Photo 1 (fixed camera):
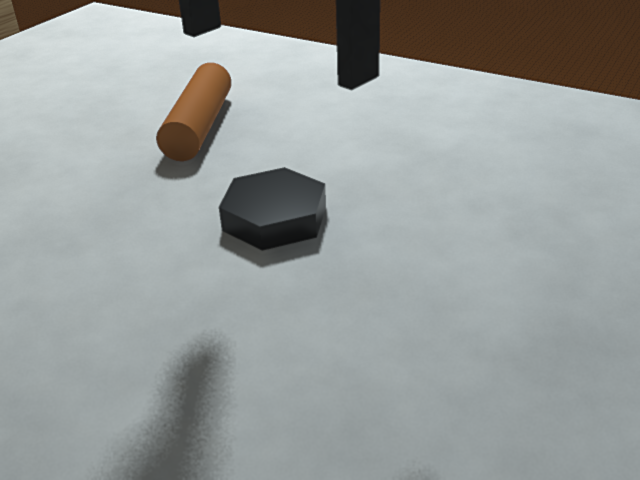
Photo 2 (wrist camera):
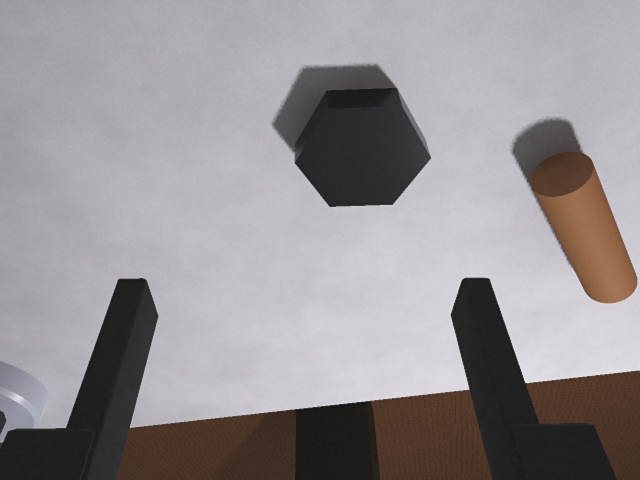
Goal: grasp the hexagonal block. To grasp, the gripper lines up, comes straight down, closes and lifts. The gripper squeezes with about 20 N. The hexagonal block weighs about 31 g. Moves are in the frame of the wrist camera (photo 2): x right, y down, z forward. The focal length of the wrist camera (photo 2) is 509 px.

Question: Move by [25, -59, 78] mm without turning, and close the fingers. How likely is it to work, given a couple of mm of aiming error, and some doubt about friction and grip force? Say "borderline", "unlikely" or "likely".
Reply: likely
